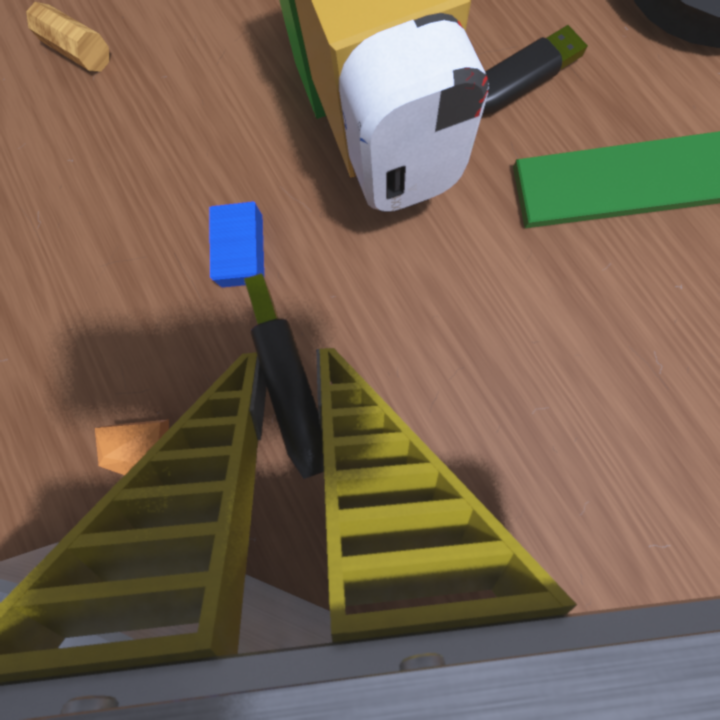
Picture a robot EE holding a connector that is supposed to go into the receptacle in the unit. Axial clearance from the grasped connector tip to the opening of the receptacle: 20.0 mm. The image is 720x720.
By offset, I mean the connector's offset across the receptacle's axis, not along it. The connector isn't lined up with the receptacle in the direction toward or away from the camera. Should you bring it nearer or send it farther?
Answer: Farther

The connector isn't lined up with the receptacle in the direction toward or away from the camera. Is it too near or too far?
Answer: Too near

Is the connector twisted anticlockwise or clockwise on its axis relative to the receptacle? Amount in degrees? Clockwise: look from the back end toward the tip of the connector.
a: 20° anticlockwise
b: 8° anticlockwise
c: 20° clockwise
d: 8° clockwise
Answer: d

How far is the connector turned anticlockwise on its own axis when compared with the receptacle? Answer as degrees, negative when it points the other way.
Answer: -8

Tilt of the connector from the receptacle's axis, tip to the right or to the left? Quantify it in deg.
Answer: 0°

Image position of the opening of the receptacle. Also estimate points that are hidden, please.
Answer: [395, 183]

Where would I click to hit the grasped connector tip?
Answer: [257, 285]

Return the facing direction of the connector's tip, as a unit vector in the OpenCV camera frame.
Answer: [-0.33, -0.92, 0.19]

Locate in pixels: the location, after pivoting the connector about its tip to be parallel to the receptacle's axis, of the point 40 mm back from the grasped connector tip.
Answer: [306, 442]

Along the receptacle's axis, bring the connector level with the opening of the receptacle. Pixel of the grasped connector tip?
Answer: [235, 215]

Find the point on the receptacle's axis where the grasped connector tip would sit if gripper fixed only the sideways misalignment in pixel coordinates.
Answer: [421, 245]
